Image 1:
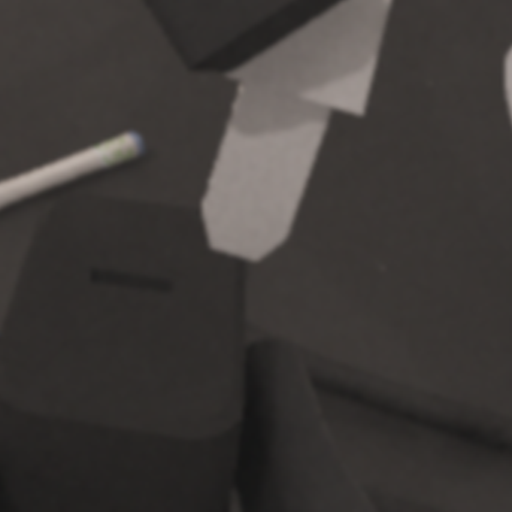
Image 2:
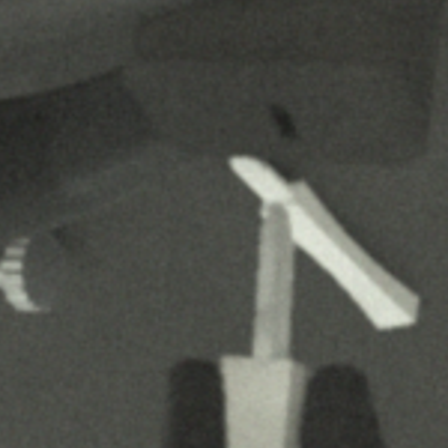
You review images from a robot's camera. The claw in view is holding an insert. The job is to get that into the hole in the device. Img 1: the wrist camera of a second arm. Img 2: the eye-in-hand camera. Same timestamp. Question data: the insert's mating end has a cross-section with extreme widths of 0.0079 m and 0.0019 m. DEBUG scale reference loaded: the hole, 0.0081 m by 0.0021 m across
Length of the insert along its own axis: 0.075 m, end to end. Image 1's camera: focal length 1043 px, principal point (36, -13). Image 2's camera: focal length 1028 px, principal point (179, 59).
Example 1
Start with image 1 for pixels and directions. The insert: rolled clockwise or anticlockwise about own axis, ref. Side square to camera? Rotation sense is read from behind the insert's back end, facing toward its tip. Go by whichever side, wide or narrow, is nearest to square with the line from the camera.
Anticlockwise
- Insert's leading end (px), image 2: (279, 206)
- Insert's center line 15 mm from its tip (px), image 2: (272, 333)
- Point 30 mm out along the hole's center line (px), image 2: (233, 380)
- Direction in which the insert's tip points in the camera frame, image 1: [-0.21, 0.92, 0.34]
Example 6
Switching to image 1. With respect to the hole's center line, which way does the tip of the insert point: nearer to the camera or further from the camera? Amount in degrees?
4 degrees nearer
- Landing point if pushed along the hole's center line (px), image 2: (288, 159)
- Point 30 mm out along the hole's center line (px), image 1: (150, 4)
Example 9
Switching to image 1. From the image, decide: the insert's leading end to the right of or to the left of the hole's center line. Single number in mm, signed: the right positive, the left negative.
9.7
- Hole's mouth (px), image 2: (283, 122)
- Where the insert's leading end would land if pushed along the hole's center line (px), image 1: (227, 306)
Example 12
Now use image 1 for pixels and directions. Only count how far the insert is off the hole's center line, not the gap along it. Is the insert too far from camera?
No
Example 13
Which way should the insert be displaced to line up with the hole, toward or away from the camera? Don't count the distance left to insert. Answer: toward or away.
away
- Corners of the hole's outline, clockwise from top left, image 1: (91, 268), (171, 279), (170, 293), (88, 281)
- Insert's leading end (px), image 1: (234, 251)
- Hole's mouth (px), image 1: (130, 280)
